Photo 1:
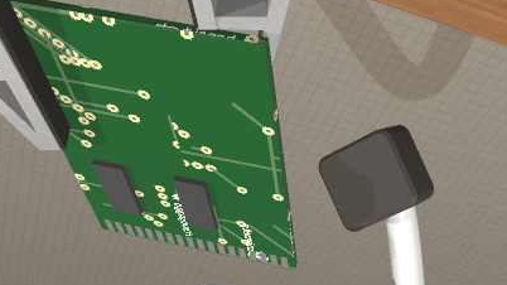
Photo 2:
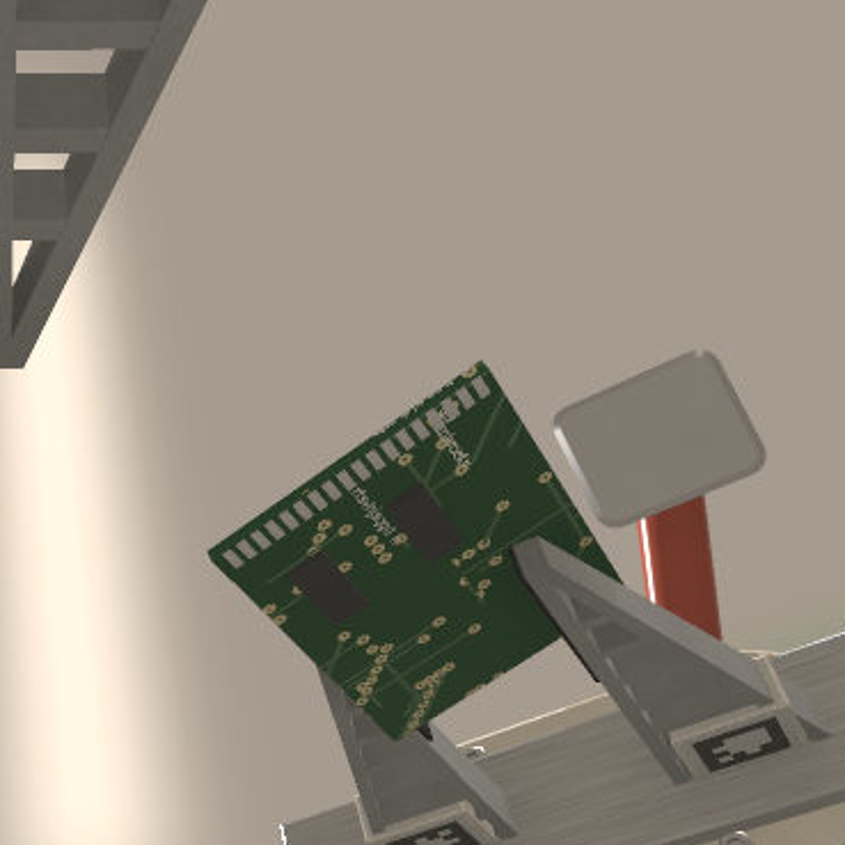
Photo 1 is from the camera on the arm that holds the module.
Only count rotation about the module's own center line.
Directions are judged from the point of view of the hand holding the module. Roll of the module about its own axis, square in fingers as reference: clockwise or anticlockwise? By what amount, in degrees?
Clockwise, 14°
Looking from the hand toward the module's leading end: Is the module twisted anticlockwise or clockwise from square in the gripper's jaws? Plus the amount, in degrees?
Clockwise, 14°
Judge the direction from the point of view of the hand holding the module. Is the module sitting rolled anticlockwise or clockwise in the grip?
Clockwise
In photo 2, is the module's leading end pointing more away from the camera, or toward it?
Toward
